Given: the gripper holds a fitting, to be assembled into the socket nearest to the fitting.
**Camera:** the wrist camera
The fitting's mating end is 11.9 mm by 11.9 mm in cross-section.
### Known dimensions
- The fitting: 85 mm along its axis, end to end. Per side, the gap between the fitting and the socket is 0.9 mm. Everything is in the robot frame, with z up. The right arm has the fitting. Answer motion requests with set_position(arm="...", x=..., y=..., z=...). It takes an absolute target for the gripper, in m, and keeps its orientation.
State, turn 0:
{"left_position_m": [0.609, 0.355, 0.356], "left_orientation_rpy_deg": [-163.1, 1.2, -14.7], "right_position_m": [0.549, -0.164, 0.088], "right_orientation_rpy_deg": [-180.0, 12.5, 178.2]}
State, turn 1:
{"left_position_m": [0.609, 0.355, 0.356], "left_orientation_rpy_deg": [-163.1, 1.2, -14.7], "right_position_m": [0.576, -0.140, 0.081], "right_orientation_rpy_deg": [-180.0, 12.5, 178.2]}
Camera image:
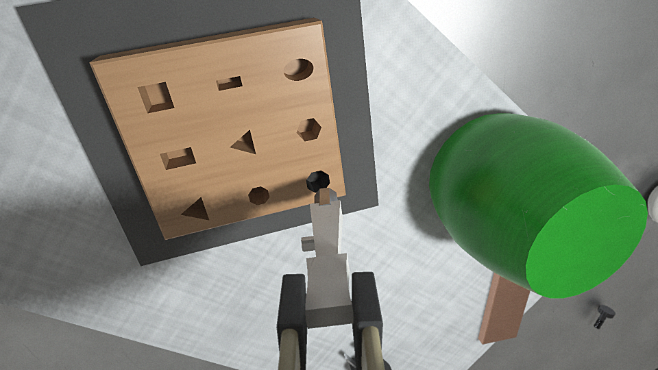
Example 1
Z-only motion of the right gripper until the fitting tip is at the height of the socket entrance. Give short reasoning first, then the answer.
Now at [0.576, -0.140, 0.081]
Move by [0.000, 0.000, -0.019]
x: 0.576 + 0.000 = 0.576
y: -0.140 + 0.000 = -0.140
z: 0.081 - 0.019 = 0.062
Answer: set_position(arm="right", x=0.576, y=-0.140, z=0.062)
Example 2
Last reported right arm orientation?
[-180.0, 12.5, 178.2]
